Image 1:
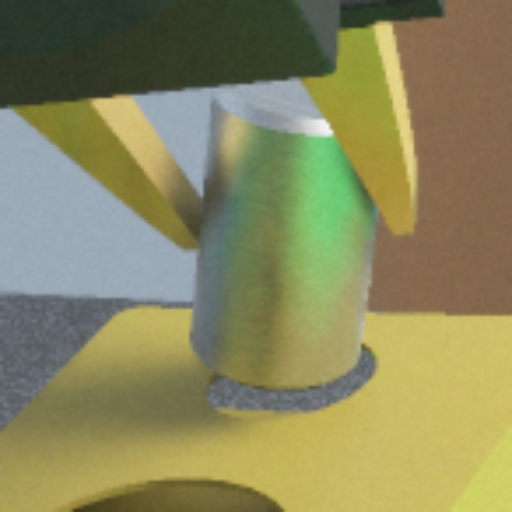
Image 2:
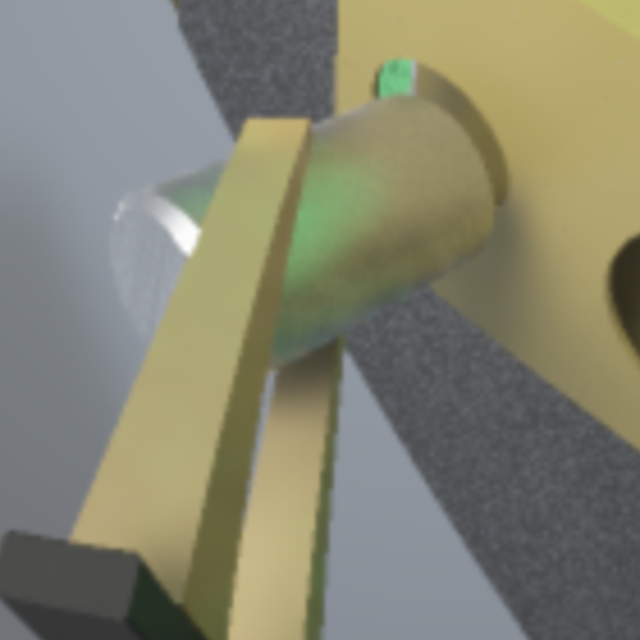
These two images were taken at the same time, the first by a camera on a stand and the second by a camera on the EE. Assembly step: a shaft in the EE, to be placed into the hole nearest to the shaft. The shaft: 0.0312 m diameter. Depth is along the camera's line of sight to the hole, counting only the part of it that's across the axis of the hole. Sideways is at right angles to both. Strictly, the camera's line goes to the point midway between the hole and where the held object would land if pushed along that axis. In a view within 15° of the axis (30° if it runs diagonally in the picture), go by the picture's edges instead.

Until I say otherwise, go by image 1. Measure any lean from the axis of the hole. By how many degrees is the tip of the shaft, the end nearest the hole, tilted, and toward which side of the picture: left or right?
16° to the left
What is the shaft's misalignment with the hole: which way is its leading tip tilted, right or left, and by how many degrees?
Left, 16 degrees
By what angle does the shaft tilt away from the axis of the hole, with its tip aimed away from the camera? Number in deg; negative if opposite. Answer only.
6
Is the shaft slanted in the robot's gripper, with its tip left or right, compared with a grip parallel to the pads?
Left
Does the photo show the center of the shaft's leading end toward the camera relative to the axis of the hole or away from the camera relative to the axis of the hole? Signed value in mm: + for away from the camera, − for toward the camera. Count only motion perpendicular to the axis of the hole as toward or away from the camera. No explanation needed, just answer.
-4.7
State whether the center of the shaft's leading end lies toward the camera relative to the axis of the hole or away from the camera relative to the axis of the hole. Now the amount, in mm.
Toward, 4.7 mm
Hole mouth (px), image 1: (290, 376)
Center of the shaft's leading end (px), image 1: (273, 352)
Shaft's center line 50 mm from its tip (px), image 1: (301, 103)
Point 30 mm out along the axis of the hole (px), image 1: (260, 230)
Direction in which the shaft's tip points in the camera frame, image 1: [-0.04, 0.81, 0.58]
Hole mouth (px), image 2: (438, 137)
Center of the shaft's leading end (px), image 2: (429, 177)
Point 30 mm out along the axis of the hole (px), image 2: (310, 235)
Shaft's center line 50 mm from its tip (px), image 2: (186, 291)
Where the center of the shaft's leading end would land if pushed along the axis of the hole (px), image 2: (460, 153)
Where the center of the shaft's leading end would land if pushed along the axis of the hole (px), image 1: (281, 390)
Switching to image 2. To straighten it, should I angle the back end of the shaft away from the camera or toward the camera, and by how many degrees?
Away from the camera, 14 degrees
